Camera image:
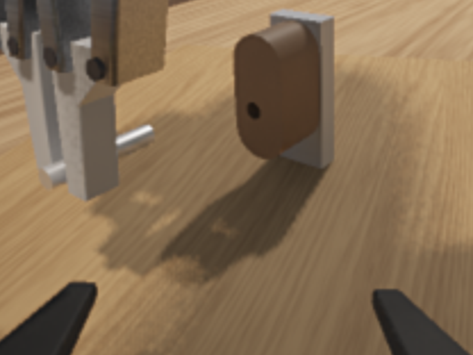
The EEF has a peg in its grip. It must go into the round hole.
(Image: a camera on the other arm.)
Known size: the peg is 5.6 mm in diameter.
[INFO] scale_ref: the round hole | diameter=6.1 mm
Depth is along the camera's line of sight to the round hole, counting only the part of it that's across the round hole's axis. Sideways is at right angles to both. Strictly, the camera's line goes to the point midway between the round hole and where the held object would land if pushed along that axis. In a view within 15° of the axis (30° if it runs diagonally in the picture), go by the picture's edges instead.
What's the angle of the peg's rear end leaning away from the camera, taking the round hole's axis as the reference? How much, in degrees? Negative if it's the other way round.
-5
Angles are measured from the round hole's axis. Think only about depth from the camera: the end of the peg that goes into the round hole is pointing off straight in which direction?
Away from the camera
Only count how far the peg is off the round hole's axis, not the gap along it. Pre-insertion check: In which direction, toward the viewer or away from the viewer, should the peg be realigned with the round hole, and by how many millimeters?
Away from the viewer, 4.5 mm
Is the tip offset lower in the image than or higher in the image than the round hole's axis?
higher
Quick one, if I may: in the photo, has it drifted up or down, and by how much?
Up, 7.0 mm
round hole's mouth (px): (253, 110)
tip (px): (147, 134)
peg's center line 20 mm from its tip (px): (91, 159)
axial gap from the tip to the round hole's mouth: 44.6 mm
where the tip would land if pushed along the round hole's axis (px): (252, 87)
